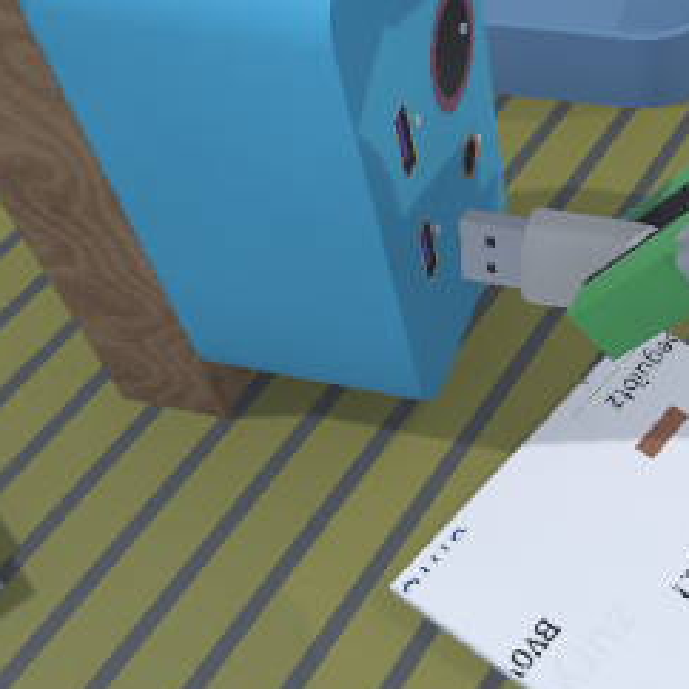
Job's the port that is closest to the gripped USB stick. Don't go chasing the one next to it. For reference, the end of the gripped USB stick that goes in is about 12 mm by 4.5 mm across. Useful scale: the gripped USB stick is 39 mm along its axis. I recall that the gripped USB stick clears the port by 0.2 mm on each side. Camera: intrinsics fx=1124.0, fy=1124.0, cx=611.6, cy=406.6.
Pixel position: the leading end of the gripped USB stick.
(463, 243)
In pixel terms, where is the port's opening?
(428, 249)
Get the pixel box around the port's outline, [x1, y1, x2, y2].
[418, 215, 437, 282]
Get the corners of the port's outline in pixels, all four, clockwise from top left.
(427, 215), (437, 263), (429, 282), (418, 235)
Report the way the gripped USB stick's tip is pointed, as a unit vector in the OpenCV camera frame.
[-0.97, -0.18, 0.14]
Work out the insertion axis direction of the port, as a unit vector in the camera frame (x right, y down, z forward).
[-0.97, -0.18, 0.14]
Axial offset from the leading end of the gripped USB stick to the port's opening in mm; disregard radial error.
7 mm
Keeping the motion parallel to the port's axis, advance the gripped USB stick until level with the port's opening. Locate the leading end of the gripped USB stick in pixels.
(425, 237)
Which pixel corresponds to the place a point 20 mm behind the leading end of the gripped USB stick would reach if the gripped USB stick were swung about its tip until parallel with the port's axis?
(573, 261)
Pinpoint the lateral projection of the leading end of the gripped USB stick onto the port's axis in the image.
(466, 255)
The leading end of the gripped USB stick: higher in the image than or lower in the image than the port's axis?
Higher
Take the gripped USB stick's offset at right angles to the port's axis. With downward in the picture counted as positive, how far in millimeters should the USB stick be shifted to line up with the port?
+2 mm
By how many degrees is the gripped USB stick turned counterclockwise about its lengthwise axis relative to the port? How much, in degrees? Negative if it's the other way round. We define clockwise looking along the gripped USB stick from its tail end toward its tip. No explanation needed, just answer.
-16
